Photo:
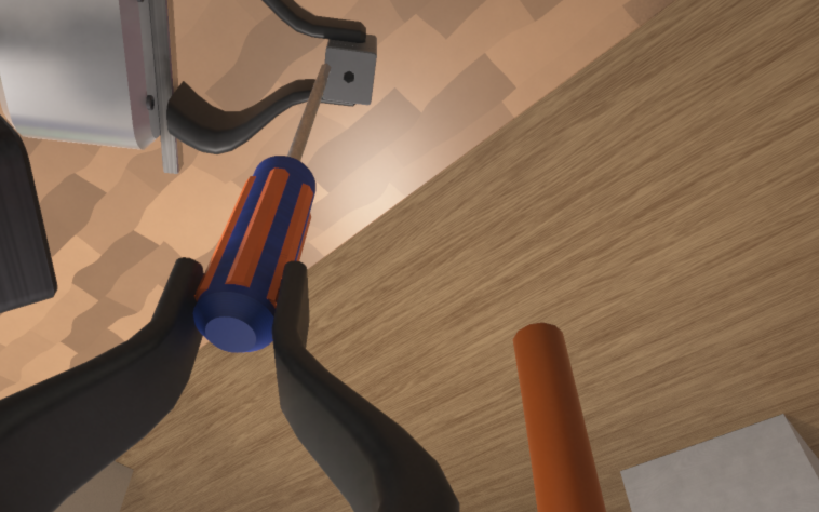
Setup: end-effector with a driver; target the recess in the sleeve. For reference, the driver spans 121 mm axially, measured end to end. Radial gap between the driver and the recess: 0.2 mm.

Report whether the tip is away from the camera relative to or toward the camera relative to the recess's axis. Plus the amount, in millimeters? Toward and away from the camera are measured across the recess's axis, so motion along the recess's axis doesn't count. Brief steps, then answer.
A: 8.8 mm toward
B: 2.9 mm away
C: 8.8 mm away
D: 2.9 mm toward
Tip at x=326, y=68, recess at x=349, y=77
Gap along the axis ≈ 6.4 mm
Pushed straight in, it lands at x=327, y=62
Its miss has a component of 9.0 px toward the camera
Scale that way ≈ 3.09 px/mm
Offset = 9.0 / 3.09 = 2.9 mm
Answer: D
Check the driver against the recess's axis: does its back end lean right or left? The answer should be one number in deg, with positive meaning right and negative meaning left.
-3
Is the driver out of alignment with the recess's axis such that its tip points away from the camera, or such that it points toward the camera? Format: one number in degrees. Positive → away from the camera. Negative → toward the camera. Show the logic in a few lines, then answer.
If it were straight, the driver would be seen about 16° from end-on
It's seen about 23° from end-on
Its back end leans 23 - 16 = 7° away from the camera, so its tip points toward the camera
Answer: -7
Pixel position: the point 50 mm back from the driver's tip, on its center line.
x=299, y=141
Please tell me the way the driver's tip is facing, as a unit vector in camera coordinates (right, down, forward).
[0.08, -0.67, 0.74]
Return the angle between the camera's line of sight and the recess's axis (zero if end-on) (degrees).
16°
